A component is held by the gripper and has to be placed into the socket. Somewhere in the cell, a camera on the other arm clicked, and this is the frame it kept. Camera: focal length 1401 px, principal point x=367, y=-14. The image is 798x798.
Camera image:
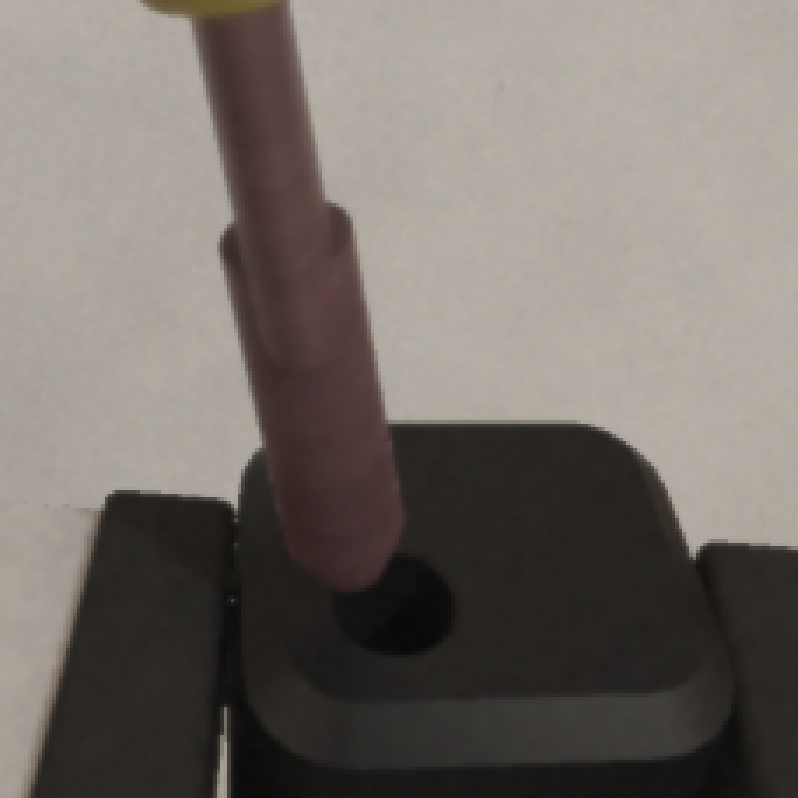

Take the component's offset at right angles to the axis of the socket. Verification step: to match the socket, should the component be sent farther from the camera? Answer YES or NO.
YES
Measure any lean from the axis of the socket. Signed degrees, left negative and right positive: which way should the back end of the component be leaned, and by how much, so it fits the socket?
+13°
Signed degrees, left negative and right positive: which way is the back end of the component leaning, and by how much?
-13°
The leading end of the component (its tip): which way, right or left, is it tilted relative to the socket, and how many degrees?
Right, 13°
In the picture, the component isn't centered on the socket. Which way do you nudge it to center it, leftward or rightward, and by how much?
Rightward, 2 mm
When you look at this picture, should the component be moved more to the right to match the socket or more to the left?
right
